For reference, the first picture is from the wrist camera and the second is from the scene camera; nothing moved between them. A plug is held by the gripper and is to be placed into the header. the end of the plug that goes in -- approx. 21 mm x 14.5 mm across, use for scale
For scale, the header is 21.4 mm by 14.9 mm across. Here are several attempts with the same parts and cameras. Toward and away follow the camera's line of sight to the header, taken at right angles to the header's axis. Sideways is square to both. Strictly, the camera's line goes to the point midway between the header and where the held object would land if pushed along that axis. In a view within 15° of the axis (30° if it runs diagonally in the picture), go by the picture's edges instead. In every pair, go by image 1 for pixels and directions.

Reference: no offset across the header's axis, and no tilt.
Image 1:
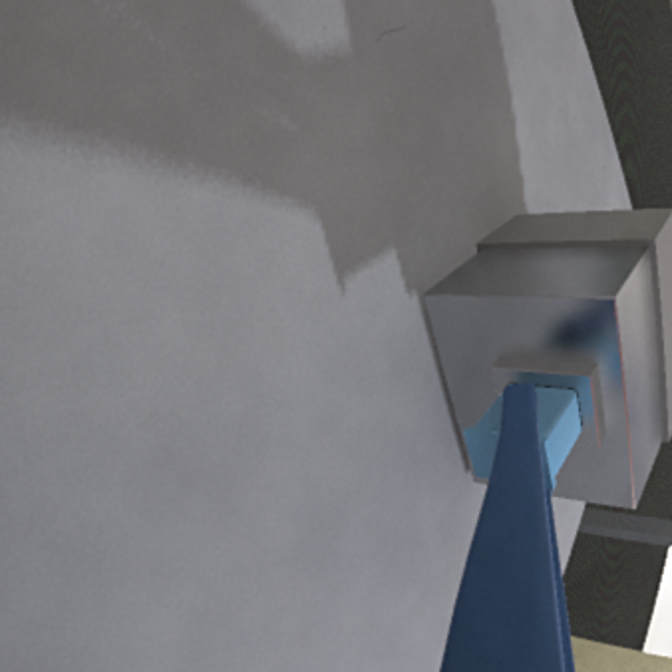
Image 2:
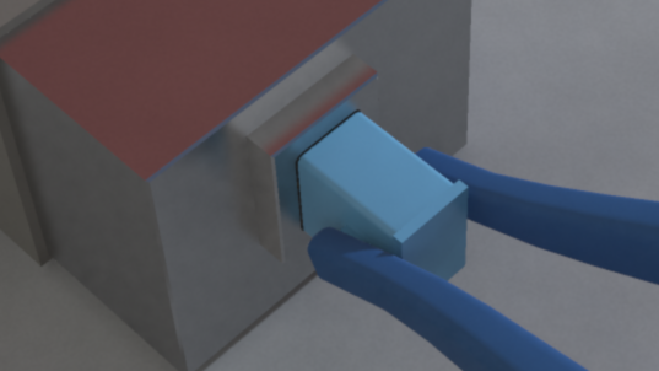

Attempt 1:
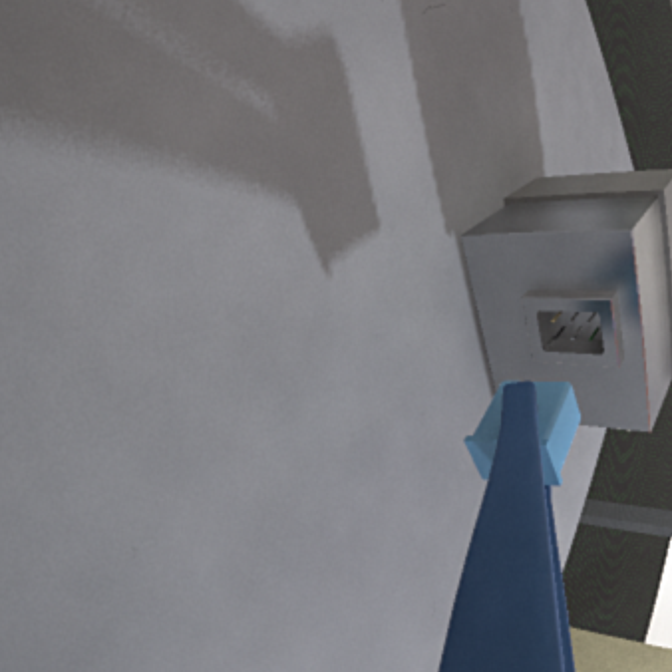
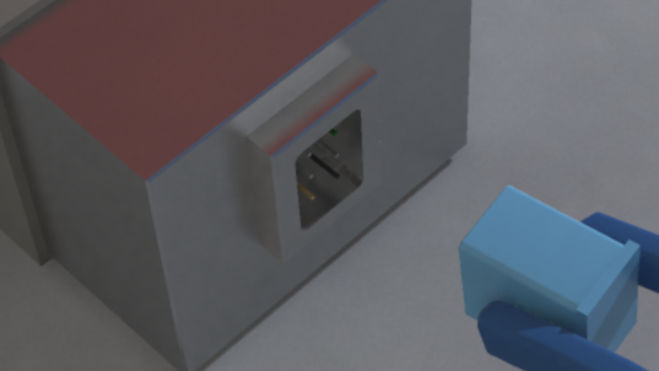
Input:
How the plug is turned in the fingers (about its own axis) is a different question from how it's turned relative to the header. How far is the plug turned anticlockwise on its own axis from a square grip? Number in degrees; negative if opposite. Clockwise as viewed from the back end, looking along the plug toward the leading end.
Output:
+3
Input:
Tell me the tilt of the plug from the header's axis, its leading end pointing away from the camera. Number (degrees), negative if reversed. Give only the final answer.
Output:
-5
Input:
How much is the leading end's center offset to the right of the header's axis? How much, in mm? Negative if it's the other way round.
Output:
+5
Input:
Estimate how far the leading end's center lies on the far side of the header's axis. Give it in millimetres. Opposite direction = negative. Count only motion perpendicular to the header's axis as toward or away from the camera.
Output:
+3
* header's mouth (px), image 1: (570, 332)
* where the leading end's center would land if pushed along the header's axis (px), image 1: (577, 348)

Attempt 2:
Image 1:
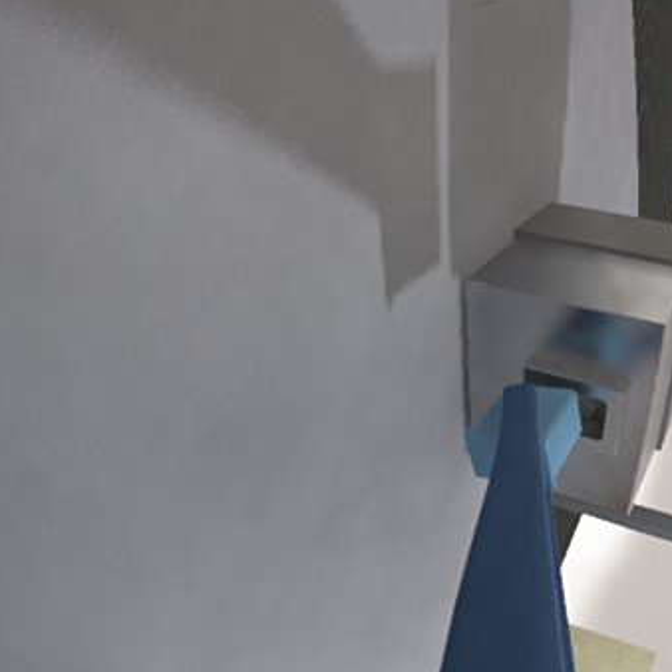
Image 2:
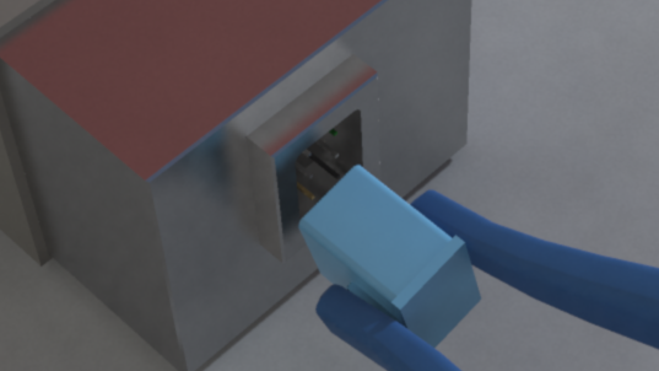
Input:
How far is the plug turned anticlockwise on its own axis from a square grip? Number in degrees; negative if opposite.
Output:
0
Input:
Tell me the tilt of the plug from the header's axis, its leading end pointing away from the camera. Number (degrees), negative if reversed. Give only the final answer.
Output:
0
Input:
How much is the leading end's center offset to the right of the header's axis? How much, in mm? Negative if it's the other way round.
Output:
-7
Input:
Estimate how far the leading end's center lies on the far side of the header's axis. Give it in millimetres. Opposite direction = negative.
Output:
-1
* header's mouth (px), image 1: (569, 412)
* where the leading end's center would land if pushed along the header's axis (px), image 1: (551, 398)
